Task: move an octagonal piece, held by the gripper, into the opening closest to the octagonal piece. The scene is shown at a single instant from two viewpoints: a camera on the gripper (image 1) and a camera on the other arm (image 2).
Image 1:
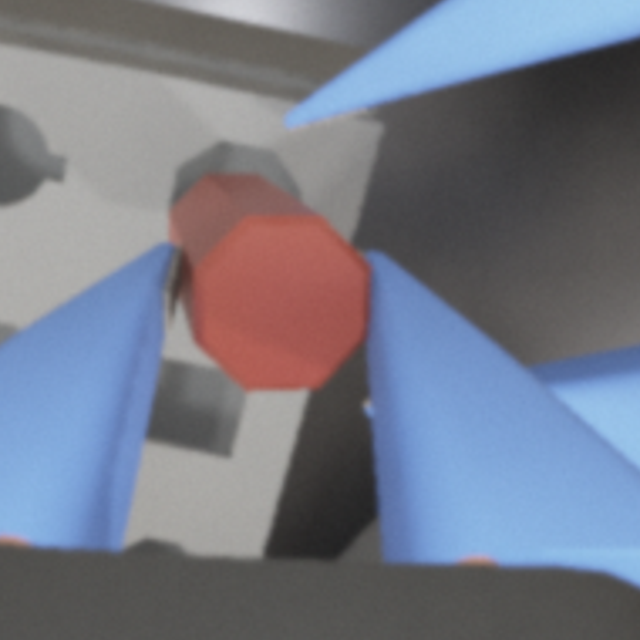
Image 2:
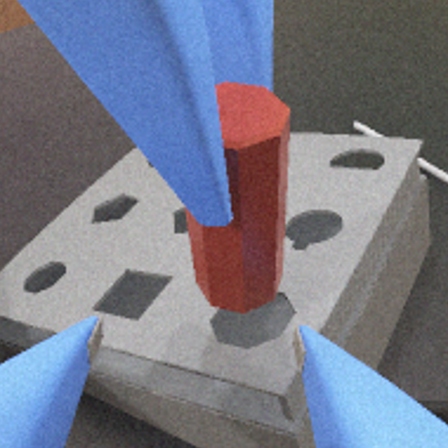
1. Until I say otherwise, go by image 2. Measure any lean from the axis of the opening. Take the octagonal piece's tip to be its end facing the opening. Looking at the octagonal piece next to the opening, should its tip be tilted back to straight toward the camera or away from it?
Its tip should be tilted back toward the camera.
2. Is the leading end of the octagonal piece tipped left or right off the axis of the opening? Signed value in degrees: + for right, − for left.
-9
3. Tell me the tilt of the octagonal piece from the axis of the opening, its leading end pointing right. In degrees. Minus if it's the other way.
-9
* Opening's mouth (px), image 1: (234, 204)
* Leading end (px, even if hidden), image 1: (230, 236)
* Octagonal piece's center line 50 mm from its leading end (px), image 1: (272, 290)
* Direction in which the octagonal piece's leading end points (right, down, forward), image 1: [-0.20, -0.22, 0.96]
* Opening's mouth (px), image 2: (251, 316)
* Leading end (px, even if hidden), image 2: (239, 280)
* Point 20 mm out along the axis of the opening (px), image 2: (236, 266)
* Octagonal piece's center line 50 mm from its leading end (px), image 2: (233, 146)
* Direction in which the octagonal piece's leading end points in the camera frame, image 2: [0.05, 0.50, 0.86]
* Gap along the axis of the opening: 15 mm
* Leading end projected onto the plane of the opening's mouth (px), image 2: (250, 316)
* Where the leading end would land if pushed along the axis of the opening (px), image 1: (234, 206)
